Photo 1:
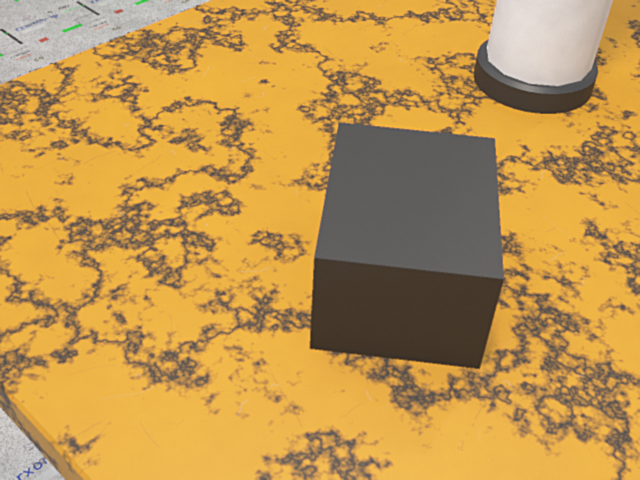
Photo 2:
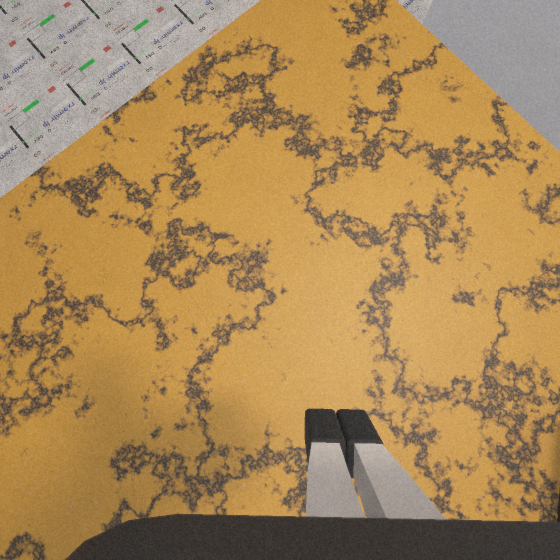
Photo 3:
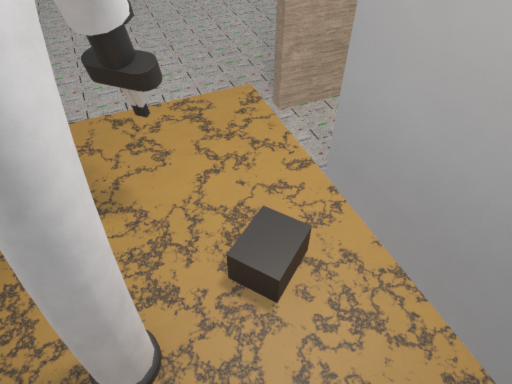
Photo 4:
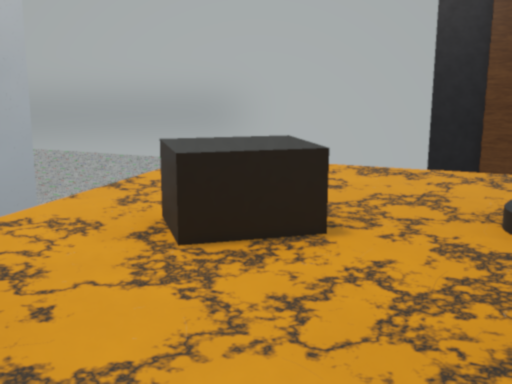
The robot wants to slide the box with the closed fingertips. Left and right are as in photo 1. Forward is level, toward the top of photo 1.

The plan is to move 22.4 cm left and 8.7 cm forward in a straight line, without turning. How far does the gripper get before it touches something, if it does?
All the way
